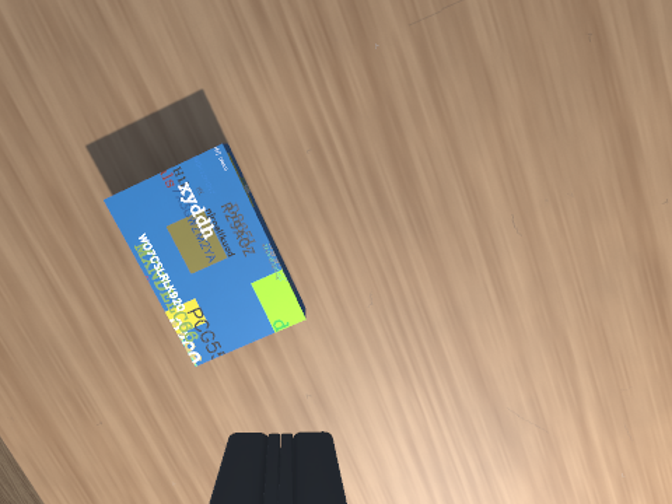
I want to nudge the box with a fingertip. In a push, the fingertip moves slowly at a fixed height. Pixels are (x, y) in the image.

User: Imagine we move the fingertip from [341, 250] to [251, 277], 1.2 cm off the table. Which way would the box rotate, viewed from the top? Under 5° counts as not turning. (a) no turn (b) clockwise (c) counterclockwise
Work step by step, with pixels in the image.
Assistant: In the image, it goes mostly left.
The center of mass is at [211, 257].
The push's line passes below the center of mass.
Pushing left, below the center of mass, turns it clockwise.
Answer: b
